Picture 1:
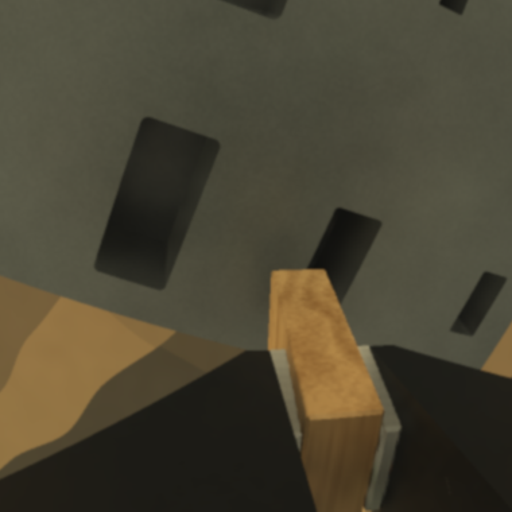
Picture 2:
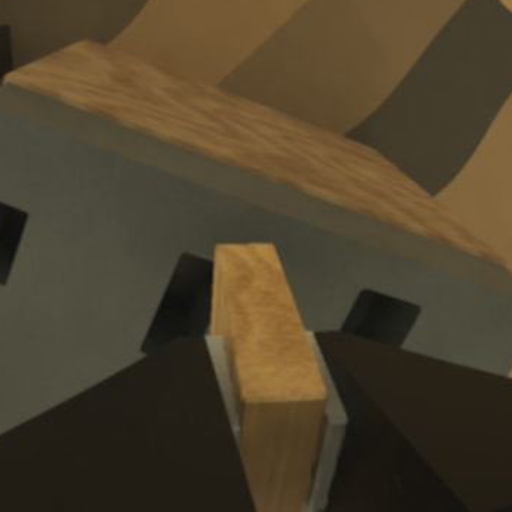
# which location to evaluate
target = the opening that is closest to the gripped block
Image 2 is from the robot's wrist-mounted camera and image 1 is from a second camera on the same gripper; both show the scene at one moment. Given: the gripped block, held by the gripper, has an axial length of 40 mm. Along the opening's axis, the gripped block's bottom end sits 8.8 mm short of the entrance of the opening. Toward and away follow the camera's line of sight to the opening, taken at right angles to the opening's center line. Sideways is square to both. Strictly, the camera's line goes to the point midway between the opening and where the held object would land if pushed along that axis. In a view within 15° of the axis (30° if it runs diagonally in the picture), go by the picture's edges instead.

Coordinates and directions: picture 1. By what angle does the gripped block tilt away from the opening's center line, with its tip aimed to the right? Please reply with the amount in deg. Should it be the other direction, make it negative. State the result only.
0
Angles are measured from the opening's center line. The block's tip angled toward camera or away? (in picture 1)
away
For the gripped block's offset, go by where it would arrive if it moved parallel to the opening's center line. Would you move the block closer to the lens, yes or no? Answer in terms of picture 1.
Yes
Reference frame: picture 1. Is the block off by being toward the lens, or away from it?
Away from the lens, 3.1 mm.
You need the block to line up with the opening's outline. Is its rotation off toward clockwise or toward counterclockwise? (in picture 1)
It's off toward counterclockwise.
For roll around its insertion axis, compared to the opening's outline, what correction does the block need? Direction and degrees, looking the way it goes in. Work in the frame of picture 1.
Clockwise 20°
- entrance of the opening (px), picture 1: (335, 265)
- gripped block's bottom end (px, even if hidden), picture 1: (294, 322)
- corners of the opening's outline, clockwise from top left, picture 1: (336, 206), (383, 221), (333, 317), (288, 305)
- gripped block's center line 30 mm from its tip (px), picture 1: (323, 429)
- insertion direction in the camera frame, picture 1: [-0.05, -0.31, 0.95]
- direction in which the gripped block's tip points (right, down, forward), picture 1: [-0.02, -0.25, 0.97]
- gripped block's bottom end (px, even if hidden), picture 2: (240, 301)
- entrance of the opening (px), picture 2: (185, 312)
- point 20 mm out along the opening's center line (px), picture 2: (186, 371)
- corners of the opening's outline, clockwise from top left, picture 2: (182, 250), (235, 269), (188, 367), (138, 351)
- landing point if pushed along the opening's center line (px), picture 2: (236, 279)
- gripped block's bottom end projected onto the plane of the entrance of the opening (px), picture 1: (287, 297)
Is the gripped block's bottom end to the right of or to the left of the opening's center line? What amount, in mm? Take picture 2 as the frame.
right, 10.0 mm
